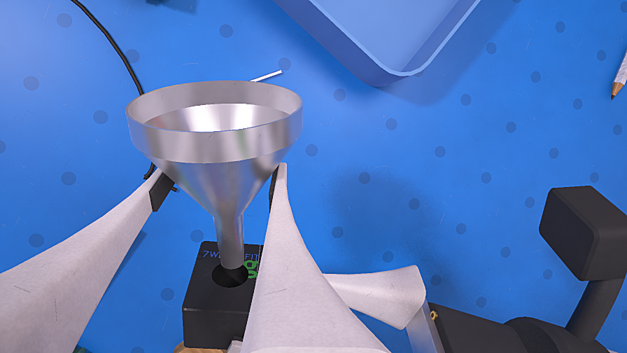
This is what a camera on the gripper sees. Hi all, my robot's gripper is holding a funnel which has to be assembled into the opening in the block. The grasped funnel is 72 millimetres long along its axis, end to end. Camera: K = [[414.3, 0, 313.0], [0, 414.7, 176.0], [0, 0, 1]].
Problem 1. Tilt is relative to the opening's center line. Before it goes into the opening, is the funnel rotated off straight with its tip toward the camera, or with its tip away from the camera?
It's rotated with its tip toward the camera.
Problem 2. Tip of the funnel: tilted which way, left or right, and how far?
6° to the right
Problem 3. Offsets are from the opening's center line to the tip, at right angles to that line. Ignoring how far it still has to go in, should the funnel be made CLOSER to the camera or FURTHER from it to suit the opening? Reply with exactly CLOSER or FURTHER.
CLOSER
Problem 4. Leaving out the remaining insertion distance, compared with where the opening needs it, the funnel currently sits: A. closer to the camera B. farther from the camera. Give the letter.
B
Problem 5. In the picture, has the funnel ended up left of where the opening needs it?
No
